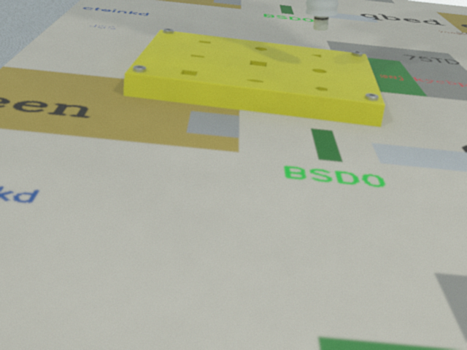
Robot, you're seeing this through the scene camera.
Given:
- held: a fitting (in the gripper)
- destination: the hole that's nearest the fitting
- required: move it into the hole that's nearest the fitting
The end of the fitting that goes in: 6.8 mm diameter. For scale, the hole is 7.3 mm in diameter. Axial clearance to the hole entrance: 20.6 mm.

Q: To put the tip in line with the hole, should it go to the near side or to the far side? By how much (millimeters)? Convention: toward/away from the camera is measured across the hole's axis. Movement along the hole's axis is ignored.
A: Far side, 2.7 mm
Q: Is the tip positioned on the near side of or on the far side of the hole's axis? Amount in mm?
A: Near side, 2.7 mm
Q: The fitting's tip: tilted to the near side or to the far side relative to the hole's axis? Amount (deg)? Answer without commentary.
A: Far side, 1°
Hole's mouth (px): (319, 70)
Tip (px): (320, 29)
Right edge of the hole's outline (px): (326, 71)
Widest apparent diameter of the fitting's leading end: 14 px
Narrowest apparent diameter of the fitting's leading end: 3 px
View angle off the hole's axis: 75°
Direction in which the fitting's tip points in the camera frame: [-0.01, 0.91, 0.42]
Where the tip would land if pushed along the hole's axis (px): (314, 71)
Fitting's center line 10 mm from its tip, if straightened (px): (323, 7)
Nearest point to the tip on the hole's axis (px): (326, 28)
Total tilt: 5°
